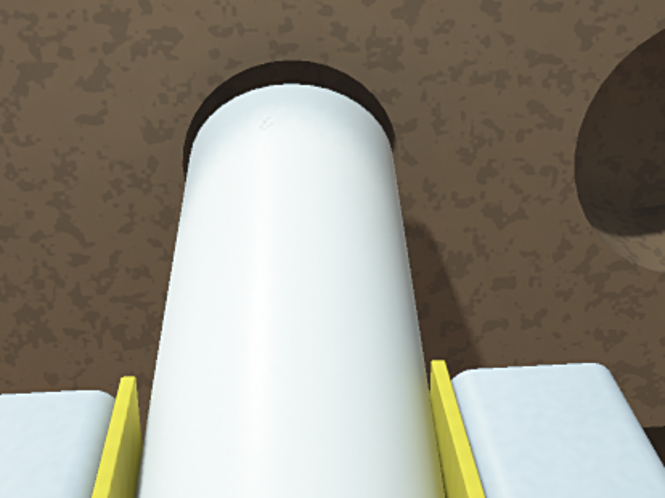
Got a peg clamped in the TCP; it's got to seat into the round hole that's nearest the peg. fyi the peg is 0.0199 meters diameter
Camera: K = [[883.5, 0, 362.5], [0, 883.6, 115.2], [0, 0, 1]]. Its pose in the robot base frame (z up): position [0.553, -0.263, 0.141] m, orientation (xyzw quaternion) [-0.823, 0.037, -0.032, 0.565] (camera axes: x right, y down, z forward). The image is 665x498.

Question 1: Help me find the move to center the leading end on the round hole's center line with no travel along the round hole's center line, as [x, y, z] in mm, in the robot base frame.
[0.0, 0.0, -0.9]
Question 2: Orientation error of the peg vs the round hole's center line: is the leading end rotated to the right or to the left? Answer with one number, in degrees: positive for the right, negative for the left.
2
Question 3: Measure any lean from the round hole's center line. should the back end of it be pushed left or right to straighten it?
right
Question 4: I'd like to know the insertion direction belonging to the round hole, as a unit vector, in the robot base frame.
[0.00, 1.00, 0.00]
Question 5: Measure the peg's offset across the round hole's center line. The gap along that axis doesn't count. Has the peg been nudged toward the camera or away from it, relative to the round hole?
Toward it
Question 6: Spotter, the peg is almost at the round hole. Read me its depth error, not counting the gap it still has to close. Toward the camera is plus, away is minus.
+0.9 mm
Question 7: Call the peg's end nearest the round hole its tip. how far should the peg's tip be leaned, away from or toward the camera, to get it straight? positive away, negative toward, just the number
+13°
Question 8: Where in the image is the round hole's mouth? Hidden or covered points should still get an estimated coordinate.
(291, 162)
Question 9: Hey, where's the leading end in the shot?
(292, 170)
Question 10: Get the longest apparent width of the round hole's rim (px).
215 px
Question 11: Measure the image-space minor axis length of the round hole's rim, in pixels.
195 px
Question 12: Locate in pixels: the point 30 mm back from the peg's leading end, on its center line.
(291, 431)
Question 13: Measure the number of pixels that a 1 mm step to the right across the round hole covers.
9.8
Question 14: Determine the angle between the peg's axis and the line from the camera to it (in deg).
38°
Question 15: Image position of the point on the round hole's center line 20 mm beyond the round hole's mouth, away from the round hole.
(297, 262)
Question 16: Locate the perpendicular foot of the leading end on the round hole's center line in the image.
(292, 178)
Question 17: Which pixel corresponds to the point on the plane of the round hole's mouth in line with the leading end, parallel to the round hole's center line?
(291, 154)
